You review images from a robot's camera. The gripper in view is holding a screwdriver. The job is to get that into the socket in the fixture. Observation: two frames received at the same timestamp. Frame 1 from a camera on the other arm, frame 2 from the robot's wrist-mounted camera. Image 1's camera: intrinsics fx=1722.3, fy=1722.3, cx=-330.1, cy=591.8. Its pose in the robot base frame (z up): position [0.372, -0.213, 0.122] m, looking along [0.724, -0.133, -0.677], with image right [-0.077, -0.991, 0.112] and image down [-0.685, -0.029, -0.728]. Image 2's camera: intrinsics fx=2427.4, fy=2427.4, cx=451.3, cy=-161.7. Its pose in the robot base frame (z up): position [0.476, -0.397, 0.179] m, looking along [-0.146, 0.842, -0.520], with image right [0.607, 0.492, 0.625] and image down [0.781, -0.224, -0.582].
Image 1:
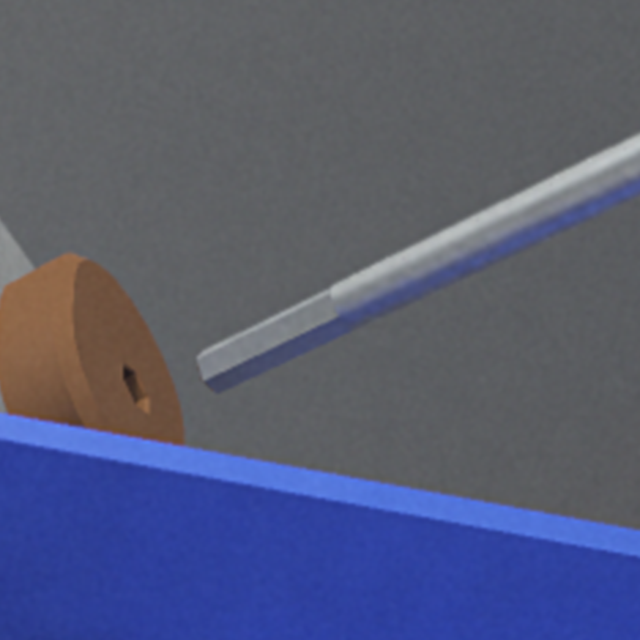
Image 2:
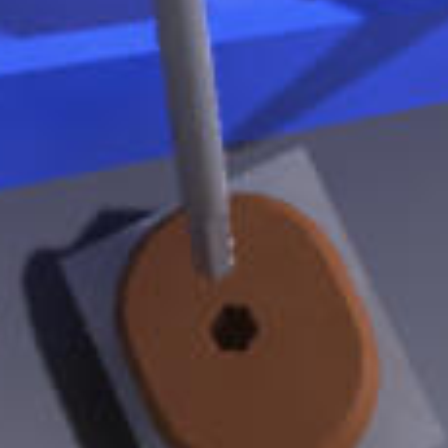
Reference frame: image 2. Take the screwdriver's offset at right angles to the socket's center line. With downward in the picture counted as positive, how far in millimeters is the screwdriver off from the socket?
-4 mm
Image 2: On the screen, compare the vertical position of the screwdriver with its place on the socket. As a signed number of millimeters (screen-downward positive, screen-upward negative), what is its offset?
-4 mm
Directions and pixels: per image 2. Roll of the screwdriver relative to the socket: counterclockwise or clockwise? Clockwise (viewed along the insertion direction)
clockwise
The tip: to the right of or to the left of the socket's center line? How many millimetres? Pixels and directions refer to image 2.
1 mm left
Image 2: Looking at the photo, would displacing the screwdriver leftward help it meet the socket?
No
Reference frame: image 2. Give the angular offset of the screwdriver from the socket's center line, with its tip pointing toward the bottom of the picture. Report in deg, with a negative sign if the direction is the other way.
10
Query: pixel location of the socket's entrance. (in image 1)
[135, 387]
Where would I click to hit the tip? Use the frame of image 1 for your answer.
[208, 373]
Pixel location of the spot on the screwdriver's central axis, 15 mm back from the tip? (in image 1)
[419, 271]
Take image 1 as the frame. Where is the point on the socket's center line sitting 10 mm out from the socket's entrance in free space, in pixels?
[268, 324]
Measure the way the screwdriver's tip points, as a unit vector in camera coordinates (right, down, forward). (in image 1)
[-0.66, 0.33, 0.67]
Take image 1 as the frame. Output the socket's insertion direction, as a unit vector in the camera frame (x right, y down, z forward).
[-0.76, 0.37, 0.54]
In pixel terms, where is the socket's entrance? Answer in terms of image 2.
[232, 328]
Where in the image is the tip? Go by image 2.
[213, 262]
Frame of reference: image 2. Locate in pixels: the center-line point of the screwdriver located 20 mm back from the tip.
[195, 134]
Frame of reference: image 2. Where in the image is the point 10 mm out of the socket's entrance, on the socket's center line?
[220, 295]
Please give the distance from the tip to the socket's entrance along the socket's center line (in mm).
6
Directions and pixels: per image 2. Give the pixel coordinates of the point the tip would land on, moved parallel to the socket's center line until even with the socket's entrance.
[220, 282]
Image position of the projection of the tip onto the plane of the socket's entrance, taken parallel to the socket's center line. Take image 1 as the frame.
[130, 410]
